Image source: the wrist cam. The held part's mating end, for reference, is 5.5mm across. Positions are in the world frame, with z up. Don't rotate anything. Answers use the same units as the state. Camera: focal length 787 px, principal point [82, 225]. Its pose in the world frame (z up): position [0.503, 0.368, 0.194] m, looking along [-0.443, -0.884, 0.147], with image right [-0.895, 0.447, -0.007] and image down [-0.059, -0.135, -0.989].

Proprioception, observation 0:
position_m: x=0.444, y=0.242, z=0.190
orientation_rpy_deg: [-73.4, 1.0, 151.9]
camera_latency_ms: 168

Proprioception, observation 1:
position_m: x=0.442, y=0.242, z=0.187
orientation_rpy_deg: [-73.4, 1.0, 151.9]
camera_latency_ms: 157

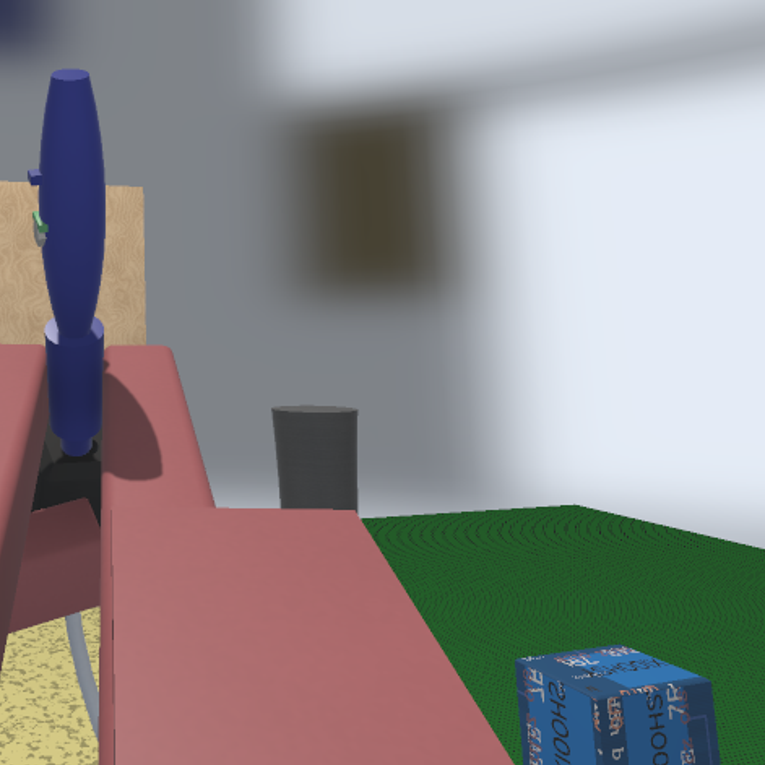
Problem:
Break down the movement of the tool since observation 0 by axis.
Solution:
x=-0.002, y=0.000, z=-0.003
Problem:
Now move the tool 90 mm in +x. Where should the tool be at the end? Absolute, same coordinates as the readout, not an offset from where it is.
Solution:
x=0.532, y=0.242, z=0.187
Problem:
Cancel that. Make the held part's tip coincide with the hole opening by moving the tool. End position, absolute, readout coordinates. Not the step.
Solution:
x=0.440, y=0.241, z=0.187
